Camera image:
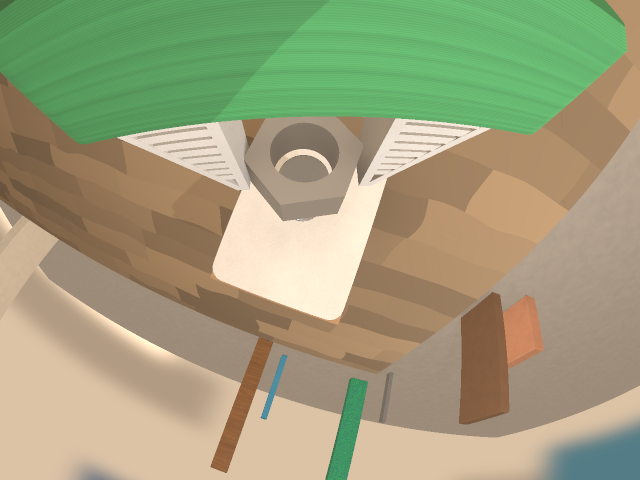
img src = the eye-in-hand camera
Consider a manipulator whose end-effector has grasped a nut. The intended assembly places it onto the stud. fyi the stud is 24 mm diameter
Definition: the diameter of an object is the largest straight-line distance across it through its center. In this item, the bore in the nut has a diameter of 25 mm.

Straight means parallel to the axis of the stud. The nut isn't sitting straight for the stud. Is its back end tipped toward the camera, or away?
Away
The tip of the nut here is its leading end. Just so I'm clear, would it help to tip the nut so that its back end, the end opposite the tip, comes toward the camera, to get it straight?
Yes
